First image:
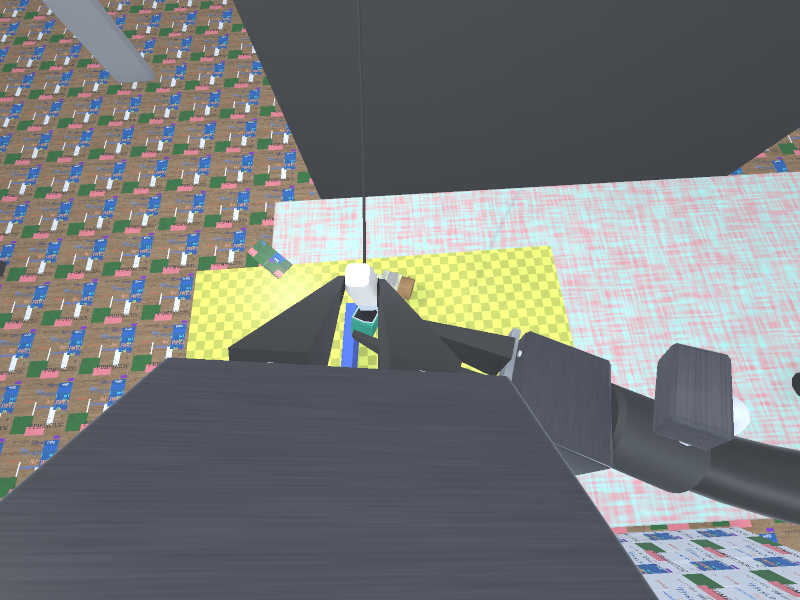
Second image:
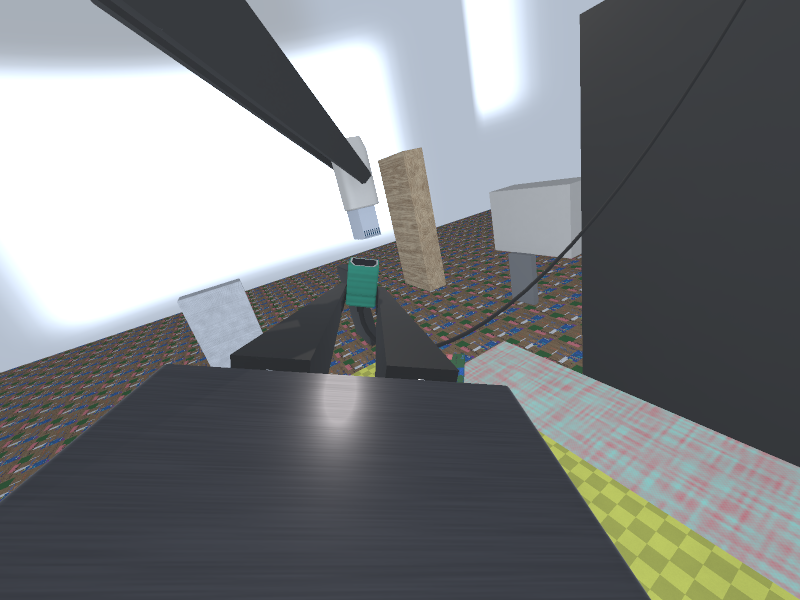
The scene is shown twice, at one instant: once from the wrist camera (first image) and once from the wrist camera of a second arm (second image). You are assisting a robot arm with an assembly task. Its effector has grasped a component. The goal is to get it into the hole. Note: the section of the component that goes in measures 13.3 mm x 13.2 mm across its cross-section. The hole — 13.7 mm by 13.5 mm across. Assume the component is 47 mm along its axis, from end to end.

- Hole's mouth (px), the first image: (366, 313)
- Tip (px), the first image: (371, 301)
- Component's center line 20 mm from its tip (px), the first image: (366, 291)
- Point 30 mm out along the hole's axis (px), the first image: (368, 288)
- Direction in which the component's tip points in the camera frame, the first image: [0.07, 0.31, 0.95]
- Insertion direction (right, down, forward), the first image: [-0.14, 0.56, 0.82]
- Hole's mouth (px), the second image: (364, 262)
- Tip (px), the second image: (369, 236)
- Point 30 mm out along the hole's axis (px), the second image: (369, 207)
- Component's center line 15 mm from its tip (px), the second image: (361, 208)
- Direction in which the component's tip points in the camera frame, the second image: [0.22, 0.93, 0.30]
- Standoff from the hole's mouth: 15 mm
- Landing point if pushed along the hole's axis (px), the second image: (366, 263)
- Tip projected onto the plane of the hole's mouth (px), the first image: (369, 312)

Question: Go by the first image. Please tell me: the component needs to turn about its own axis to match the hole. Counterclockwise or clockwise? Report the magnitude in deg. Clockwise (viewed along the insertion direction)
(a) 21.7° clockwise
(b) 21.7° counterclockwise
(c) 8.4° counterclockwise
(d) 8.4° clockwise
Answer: a

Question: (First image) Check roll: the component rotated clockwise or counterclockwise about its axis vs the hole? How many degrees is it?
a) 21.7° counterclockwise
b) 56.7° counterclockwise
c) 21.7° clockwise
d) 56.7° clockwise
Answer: a

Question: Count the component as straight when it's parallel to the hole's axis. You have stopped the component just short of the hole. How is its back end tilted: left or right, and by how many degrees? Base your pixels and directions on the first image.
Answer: Left, 11.1°

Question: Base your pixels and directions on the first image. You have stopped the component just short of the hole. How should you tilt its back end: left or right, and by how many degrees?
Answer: Right, 11.1°

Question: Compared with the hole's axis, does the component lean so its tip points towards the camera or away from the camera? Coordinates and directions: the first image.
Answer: Away

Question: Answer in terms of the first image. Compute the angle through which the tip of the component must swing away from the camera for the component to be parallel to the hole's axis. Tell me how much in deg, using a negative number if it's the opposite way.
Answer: -17.0

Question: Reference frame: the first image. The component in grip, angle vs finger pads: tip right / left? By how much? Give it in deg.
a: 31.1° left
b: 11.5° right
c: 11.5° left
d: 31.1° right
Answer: b

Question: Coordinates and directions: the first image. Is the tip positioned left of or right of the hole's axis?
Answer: Right

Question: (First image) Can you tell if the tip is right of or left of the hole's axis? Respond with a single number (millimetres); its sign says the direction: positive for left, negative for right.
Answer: -2

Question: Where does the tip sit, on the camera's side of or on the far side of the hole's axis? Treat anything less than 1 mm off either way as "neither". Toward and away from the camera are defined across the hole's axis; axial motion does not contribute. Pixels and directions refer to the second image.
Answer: Camera's side

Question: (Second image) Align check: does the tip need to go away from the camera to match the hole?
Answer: Yes
